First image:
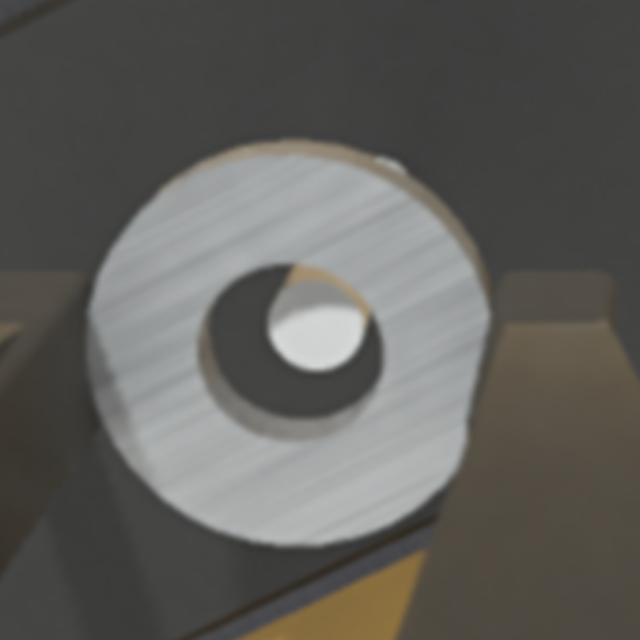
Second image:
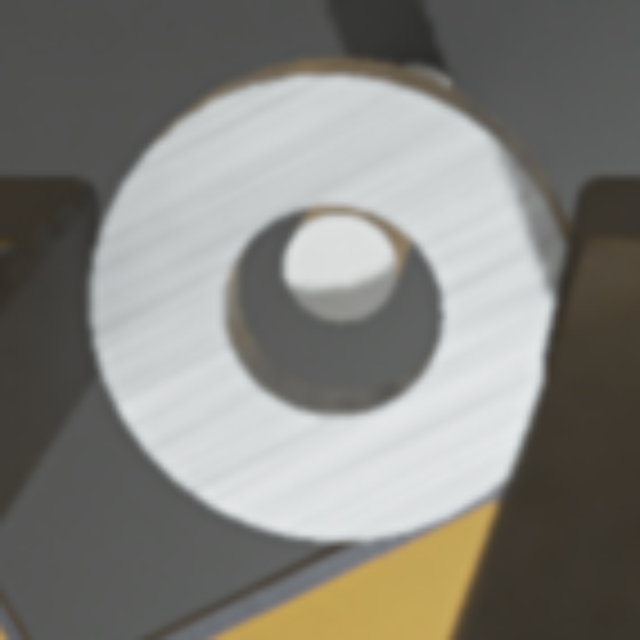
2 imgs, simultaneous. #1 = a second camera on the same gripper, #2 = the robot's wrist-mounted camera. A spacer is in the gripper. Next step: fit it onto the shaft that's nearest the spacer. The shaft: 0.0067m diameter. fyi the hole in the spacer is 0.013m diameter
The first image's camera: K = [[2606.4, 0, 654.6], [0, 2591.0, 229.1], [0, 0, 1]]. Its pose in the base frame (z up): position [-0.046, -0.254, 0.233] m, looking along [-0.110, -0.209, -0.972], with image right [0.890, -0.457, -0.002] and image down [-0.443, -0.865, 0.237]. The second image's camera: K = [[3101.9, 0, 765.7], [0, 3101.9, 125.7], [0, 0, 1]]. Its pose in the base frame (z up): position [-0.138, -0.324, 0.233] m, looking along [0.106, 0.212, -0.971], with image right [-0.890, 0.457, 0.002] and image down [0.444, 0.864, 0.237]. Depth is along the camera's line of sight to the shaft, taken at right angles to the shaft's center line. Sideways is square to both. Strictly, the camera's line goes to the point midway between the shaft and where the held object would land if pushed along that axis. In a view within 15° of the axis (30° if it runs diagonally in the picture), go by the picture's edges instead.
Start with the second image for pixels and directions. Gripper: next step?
It's lined up and straight, so guide it straight on.
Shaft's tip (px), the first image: (315, 324)
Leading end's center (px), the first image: (300, 333)
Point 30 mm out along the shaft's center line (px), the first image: (252, 457)
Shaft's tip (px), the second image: (340, 268)
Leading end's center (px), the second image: (344, 287)
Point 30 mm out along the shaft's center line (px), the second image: (264, 432)
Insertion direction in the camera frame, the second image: [0.00, -0.24, 0.97]
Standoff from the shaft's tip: 3.3 mm
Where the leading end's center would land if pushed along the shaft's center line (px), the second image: (351, 272)
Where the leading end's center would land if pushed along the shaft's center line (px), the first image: (306, 321)

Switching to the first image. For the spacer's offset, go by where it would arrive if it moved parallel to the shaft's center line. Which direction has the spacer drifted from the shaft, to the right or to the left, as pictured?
It has drifted to the left.

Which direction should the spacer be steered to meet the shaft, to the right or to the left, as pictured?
It should be steered to the right.
